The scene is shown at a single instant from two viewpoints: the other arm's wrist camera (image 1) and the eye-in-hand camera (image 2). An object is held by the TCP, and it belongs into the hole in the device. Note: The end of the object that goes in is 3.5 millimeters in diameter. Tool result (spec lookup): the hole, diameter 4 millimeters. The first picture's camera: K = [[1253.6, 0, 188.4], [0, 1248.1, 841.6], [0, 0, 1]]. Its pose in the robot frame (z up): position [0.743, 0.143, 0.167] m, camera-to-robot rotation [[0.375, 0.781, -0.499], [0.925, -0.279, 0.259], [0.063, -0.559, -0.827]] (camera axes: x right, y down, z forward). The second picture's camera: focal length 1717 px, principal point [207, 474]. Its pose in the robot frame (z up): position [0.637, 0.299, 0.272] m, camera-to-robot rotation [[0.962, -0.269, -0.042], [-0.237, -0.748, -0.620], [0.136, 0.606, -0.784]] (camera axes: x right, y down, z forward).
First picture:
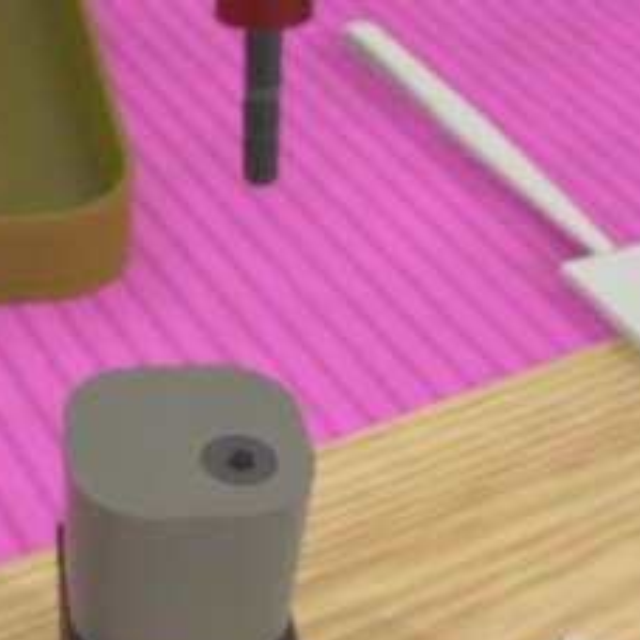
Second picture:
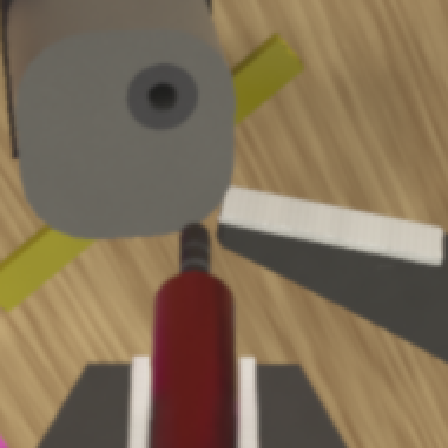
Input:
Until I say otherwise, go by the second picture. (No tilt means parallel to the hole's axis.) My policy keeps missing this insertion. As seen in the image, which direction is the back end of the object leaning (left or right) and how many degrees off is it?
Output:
Left, 8 degrees

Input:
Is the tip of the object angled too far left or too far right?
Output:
Too far right

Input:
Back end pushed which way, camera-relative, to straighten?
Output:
Toward the camera.

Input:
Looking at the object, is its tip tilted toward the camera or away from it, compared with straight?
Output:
toward

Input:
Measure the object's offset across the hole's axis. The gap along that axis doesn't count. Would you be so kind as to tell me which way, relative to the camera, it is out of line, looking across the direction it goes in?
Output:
Away from the camera

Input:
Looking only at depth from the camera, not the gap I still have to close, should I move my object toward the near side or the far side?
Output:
Toward the near side.
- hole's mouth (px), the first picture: [239, 460]
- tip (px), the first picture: [260, 182]
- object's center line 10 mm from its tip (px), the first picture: [262, 66]
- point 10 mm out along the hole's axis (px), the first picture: [248, 388]
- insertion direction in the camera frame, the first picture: [-0.06, 0.56, 0.83]
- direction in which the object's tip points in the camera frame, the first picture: [0.02, 0.66, 0.75]
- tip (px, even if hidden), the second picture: [195, 233]
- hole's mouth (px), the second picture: [162, 97]
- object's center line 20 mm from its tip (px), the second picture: [194, 338]
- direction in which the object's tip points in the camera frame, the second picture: [0.00, -0.66, 0.75]
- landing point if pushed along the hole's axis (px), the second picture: [161, 105]
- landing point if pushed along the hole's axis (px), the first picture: [229, 460]
